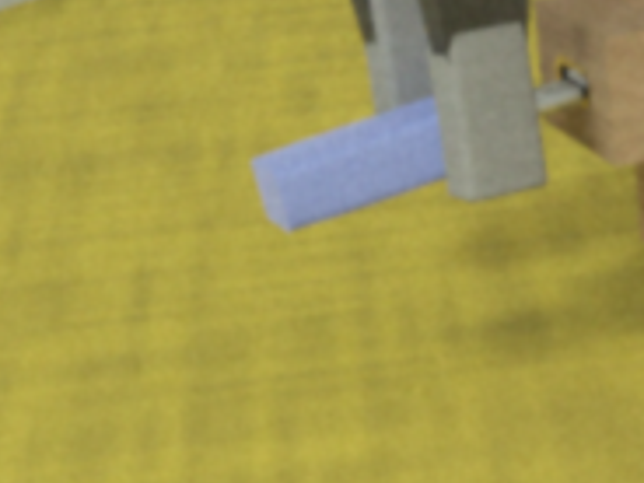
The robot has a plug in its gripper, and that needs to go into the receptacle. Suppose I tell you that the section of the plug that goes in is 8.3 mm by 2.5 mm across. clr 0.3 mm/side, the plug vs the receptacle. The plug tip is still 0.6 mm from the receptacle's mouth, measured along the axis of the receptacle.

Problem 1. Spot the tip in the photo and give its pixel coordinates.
[572, 90]
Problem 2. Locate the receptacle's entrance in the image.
[573, 81]
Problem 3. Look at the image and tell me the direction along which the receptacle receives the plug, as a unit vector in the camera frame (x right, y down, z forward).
[0.88, -0.14, 0.46]
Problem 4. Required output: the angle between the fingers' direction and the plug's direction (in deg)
97.8
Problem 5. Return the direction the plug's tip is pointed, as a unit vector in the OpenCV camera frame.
[0.89, -0.28, 0.36]
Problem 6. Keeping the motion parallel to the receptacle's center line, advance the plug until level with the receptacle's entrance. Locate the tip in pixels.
[576, 89]
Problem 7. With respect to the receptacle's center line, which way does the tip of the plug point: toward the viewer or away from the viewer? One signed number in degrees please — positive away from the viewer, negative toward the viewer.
-6.4
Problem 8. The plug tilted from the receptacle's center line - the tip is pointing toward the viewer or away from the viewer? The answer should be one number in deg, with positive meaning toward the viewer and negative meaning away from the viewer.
6.4
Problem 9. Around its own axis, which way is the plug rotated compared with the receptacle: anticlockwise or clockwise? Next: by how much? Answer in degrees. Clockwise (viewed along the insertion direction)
10.2° anticlockwise
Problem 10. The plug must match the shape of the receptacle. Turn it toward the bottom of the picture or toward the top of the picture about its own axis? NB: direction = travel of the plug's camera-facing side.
Down
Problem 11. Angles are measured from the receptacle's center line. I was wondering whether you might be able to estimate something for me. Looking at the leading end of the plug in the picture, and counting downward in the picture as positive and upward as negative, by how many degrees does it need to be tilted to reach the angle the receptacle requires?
+7.0°
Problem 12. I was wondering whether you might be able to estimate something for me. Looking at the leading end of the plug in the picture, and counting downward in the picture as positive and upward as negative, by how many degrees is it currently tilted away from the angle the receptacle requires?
-7.0°
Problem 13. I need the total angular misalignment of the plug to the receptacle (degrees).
9.5
